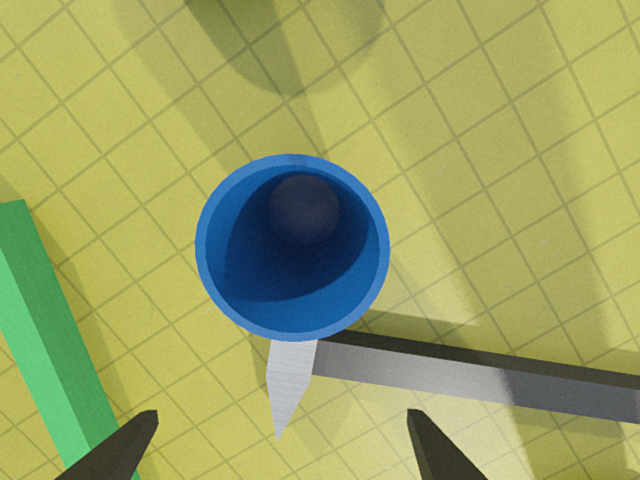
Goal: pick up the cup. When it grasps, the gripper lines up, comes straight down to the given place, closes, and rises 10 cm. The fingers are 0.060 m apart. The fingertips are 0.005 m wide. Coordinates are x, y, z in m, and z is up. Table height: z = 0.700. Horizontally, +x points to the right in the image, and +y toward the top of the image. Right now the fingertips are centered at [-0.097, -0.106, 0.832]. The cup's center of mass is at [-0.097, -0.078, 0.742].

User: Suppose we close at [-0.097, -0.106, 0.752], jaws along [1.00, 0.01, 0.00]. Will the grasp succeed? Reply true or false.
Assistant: false
